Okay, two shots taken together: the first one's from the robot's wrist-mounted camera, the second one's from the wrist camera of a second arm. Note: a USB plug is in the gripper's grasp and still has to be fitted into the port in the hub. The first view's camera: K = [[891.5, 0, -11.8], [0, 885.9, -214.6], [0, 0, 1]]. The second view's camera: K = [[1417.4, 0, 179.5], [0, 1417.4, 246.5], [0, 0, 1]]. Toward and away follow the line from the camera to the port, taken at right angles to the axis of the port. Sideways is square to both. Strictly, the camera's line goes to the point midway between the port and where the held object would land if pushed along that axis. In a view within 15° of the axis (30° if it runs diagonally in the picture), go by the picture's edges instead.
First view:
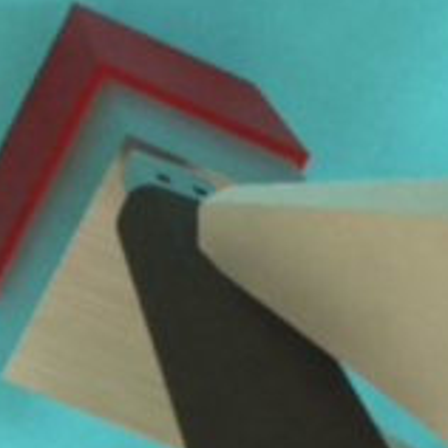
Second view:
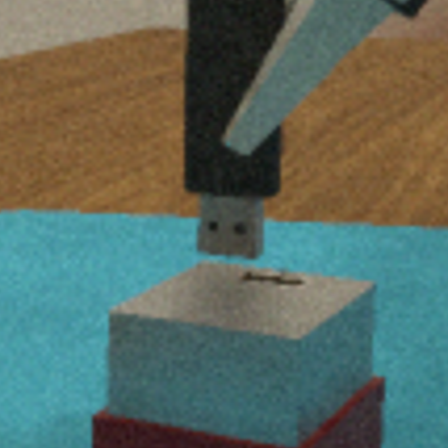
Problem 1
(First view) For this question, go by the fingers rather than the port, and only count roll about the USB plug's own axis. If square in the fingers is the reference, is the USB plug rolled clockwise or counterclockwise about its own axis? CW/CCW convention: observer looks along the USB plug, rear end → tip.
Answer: Clockwise
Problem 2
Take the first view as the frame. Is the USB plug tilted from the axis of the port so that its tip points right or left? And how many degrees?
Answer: 0°
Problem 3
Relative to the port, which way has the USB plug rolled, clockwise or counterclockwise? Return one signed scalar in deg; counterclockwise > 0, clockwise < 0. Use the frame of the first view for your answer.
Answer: 4
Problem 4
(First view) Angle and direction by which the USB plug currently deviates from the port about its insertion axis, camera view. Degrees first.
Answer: 4° counterclockwise
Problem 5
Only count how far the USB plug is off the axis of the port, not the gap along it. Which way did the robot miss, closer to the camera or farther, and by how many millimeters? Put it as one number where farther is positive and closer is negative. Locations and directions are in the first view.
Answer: -11.5 mm
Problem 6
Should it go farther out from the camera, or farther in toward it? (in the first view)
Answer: Farther out from the camera, 11.5 mm.
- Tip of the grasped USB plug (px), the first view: [164, 176]
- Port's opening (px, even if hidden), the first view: [210, 227]
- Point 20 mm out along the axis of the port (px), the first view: [260, 328]
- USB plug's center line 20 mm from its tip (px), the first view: [207, 271]
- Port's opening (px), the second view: [271, 279]
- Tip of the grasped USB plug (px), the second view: [230, 254]
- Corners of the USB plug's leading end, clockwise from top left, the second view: [196, 253], [204, 248], [263, 254], [255, 260]
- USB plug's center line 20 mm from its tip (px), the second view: [232, 151]
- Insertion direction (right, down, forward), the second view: [-0.01, 0.97, 0.24]
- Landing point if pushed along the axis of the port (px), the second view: [229, 266]
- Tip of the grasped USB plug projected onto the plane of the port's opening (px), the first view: [160, 166]
